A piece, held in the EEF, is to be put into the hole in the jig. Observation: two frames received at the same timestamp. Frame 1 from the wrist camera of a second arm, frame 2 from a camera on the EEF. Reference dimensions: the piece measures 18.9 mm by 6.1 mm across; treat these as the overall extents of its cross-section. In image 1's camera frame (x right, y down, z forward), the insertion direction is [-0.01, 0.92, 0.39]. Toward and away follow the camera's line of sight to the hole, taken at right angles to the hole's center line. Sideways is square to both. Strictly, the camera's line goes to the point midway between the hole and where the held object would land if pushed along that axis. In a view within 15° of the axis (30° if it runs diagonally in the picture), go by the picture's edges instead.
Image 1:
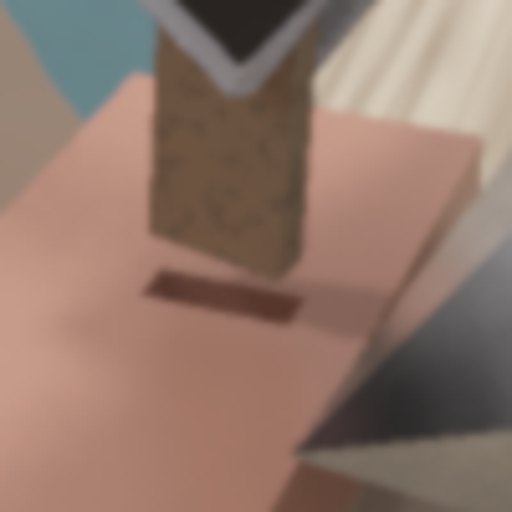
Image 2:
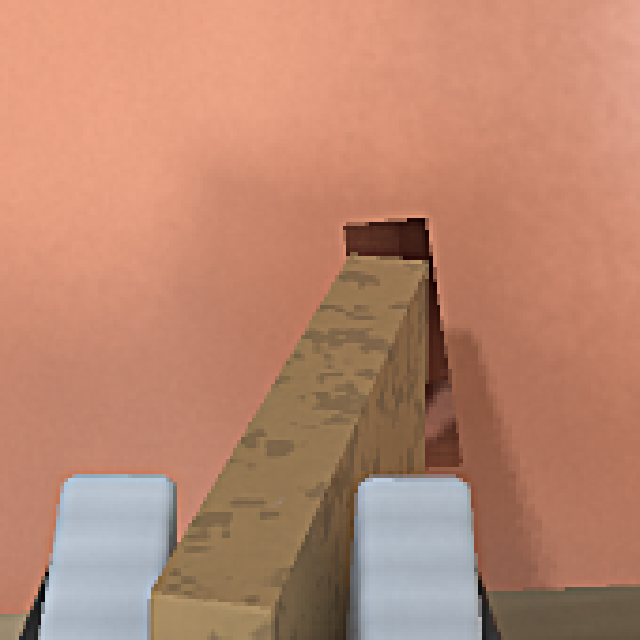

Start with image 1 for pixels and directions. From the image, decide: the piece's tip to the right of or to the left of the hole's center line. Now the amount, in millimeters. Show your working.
Tip at [224, 248], hole at [222, 296]
Gap along the axis ≈ 7.0 mm
Pushed straight in, it lands at [224, 296]
Its miss has a component of 1.5 px to the right
Scale that way ≈ 7.95 px/mm
Offset = 1.5 / 7.95 = 0.2 mm
Answer: right, 0.2 mm
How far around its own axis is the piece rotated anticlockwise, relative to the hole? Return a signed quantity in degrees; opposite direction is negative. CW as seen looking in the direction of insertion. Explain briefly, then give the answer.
Across its tip, its midline runs from [160, 225] to [290, 272]
Matched to the hole, that would run from [154, 231] to [296, 265]
So it's rolled about 10° clockwise
Answer: -10
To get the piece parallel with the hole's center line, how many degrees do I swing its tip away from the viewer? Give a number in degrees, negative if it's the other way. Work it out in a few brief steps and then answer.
If it were straight, the piece would be seen about 59° from end-on
It's seen about 58° from end-on
Its tail end leans 59 - 58 = 1° toward the viewer, so its tip points away from the viewer
Answer: -1
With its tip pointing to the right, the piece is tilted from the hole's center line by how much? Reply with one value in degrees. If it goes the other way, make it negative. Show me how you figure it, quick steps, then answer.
Tip at [224, 248]
20 mm back along its center line: [232, 106]
If it were straight, that would be at [225, 105]
The difference has a component of 7.4 px to the right
At about 8.27 px/mm, that's 7.4 / 8.27 = 0.9 mm
Its tail end leans asin(0.9 / 20) = 3° that way, so its tip points to the left
Answer: -3
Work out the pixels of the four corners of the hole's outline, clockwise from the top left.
[160, 267], [306, 297], [288, 326], [139, 295]
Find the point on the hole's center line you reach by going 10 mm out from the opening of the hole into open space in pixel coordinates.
[223, 227]
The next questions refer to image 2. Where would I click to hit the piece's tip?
[387, 379]
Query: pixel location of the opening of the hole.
[402, 344]
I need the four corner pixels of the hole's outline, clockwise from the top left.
[342, 225], [426, 217], [463, 465], [378, 470]
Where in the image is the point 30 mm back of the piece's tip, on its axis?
[291, 602]
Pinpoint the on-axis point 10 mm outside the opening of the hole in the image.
[377, 392]
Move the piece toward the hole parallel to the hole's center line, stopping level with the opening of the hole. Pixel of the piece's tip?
[404, 345]
